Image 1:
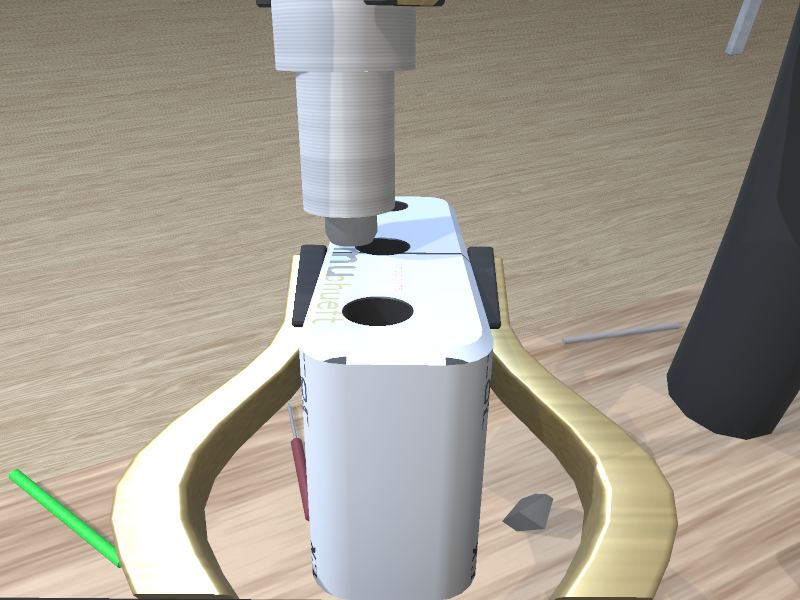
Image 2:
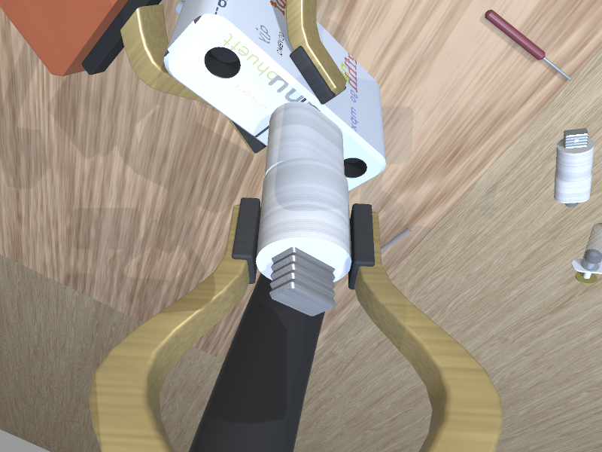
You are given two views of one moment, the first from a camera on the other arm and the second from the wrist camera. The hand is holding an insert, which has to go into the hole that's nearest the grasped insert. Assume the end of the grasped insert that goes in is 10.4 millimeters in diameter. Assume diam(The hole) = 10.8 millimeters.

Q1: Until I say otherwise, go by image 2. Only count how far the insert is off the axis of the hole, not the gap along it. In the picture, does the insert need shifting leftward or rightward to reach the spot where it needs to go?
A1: It needs shifting leftward.
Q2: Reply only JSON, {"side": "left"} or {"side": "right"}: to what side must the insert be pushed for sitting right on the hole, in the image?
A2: {"side": "left"}
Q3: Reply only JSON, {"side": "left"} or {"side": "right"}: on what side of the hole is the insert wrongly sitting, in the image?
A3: {"side": "right"}
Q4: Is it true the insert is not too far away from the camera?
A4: Yes
